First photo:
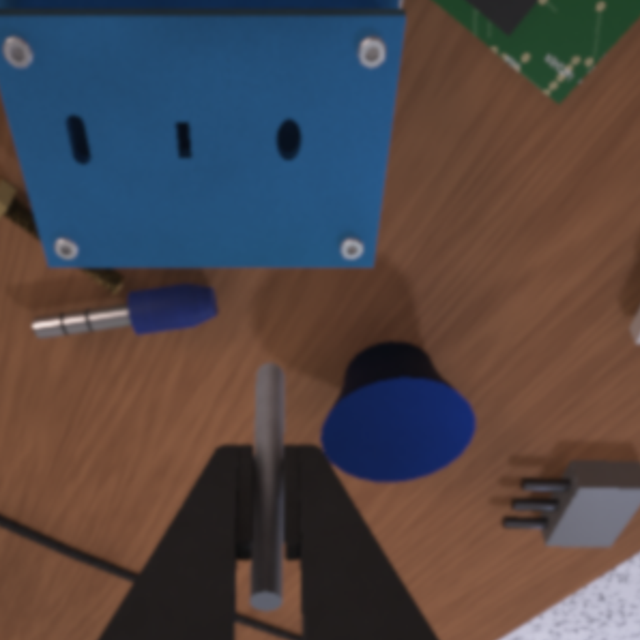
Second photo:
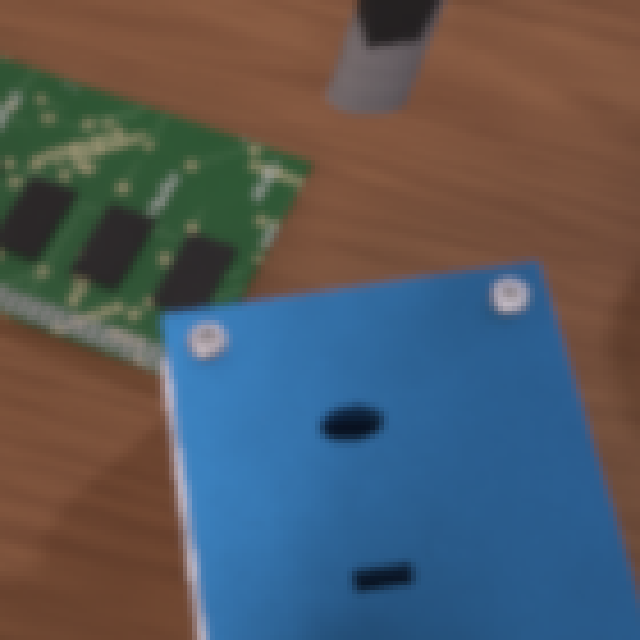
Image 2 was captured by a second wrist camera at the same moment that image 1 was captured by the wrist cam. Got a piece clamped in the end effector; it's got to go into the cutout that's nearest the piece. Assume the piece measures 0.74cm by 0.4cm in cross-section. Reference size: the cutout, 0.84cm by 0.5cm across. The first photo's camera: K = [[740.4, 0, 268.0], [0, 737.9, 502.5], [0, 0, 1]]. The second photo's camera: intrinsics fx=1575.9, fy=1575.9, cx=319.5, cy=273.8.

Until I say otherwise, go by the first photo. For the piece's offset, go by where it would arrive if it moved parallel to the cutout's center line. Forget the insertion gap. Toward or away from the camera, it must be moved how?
Away from the camera
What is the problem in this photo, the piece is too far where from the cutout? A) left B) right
A
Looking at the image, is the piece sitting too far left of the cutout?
Yes
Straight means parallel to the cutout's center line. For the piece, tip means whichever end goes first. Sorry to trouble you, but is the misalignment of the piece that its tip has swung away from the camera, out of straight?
No
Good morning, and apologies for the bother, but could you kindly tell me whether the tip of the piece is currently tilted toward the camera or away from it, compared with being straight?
Toward
